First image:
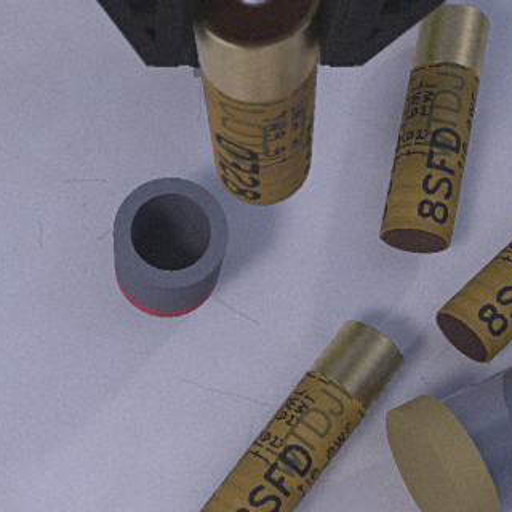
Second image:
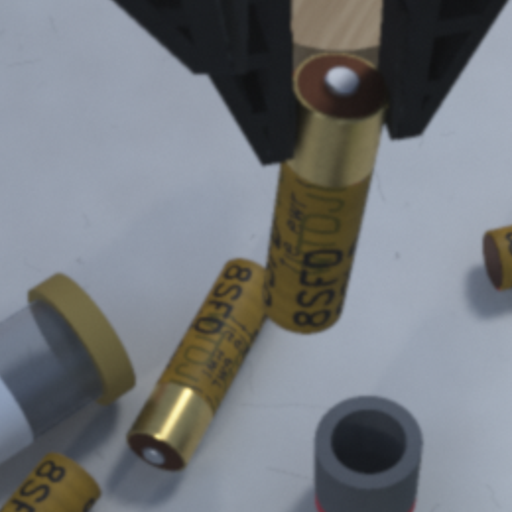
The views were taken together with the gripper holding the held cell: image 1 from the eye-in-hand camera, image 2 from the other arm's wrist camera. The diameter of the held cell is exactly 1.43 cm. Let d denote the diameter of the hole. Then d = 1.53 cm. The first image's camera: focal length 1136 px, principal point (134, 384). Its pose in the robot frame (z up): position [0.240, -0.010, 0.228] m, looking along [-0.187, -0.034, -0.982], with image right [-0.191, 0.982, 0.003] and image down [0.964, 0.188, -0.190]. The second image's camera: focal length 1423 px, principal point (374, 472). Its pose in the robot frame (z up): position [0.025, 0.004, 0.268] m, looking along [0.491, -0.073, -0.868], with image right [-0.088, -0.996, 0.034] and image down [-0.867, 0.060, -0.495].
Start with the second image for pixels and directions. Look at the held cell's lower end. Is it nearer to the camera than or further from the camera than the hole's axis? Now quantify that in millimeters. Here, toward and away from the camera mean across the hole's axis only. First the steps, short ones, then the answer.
The second image: lower end at (302, 302), hole at (368, 441)
The first image: lower end at (262, 160), hole at (170, 232)
Let g be the gap along the axis, d the offset away from the second image's camera, and s the offset to the right in the second image
s ≈ -12.9 mm
In the second image it looks 23.3 mm out along the axis: 0.51 g + 0.86 d + 0.04 s = 23.3
In the first image it looks 11.9 mm out along the axis: 0.32 g - 0.93 d + 0.17 s = 11.9
Solving: g = 45.7 mm, d = 0.6 mm
So: further, 0.6 mm
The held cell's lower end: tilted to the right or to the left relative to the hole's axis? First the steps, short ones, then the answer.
Lower end at (302, 302)
50 mm back along its center line: (341, 85)
If it were straight, that would be at (298, 93)
The difference has a component of 42.5 px to the right
At about 6.99 px/mm, that's 42.5 / 6.99 = 6.1 mm
Its top leans asin(6.1 / 50) = 7° that way, so its lower end points to the left
So: left
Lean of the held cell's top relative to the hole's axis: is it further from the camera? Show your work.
If it were straight, the held cell would be seen about 36° from end-on
It's seen about 39° from end-on
Its top leans 39 - 36 = 3° further from the camera, so its lower end points nearer to the camera
So: yes
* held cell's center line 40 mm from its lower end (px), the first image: (257, 31)
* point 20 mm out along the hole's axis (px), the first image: (174, 194)
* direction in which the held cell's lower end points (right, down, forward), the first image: [0.13, 0.18, 0.98]
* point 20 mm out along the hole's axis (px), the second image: (371, 386)
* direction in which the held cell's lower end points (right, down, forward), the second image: [-0.16, 0.53, 0.84]
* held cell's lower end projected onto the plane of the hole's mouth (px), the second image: (304, 437)
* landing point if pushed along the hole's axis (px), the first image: (235, 252)
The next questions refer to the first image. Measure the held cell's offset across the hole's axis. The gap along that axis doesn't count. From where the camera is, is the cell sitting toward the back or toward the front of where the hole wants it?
front
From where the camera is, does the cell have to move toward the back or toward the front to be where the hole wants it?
back
